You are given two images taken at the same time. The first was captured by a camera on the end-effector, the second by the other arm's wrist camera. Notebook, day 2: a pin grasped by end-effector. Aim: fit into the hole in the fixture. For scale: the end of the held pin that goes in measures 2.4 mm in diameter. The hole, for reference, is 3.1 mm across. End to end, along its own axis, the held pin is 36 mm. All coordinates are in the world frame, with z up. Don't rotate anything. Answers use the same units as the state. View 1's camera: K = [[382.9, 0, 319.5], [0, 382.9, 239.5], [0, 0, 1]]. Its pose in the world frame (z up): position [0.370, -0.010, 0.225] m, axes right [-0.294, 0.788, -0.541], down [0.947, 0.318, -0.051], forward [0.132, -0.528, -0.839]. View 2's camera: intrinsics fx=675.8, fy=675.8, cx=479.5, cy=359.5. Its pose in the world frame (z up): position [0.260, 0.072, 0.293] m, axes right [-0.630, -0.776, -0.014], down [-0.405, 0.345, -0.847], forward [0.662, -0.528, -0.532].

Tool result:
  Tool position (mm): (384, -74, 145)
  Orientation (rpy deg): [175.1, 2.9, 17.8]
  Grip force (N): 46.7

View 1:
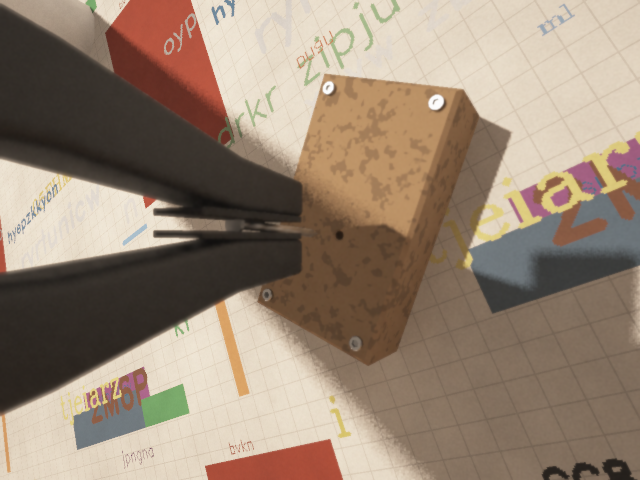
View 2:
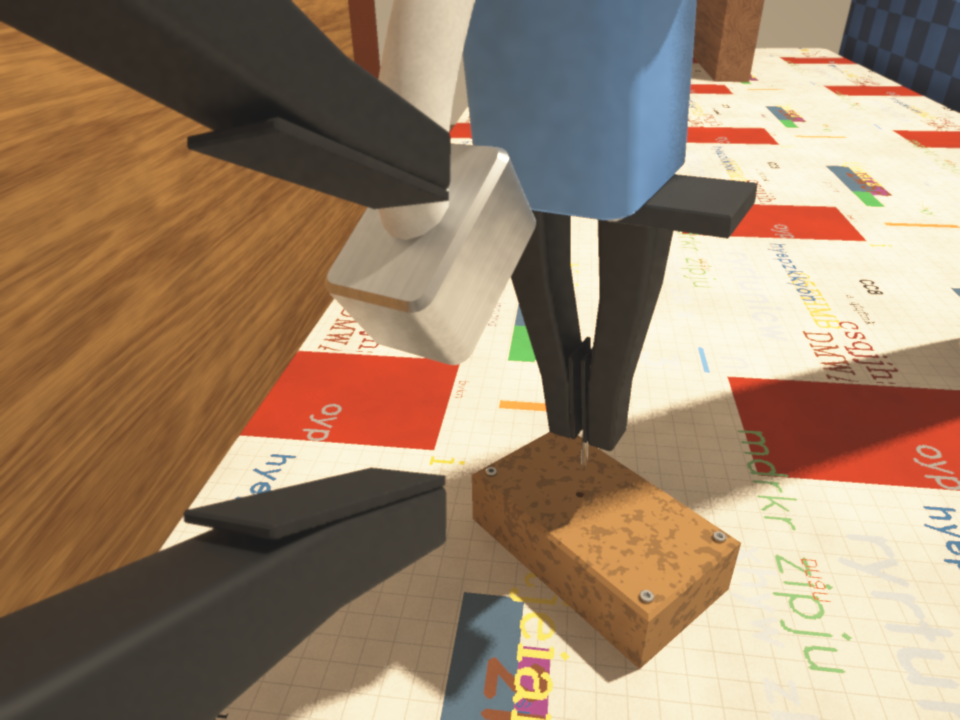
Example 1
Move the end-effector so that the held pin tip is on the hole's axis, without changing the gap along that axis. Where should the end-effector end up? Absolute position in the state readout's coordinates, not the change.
(383, -72, 145)
